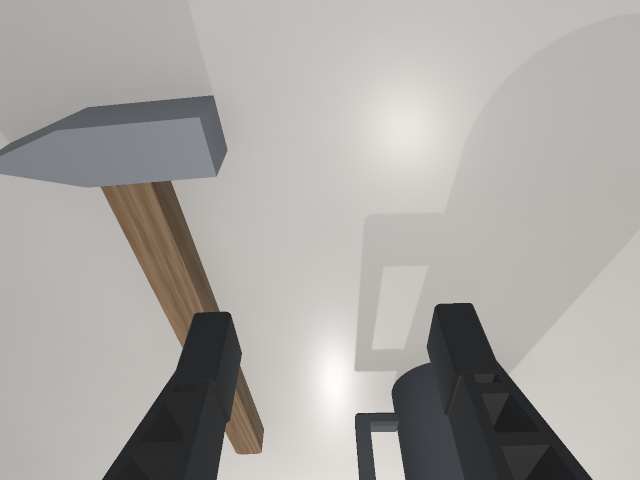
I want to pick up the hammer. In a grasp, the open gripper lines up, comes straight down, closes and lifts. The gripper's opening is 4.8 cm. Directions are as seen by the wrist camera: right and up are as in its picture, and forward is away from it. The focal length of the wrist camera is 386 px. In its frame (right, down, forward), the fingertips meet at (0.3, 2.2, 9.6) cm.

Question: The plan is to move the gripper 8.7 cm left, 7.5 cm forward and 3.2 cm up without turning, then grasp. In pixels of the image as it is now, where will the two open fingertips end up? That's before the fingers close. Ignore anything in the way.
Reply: (78, 221) and (185, 216)

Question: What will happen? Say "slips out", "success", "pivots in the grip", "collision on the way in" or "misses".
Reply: success
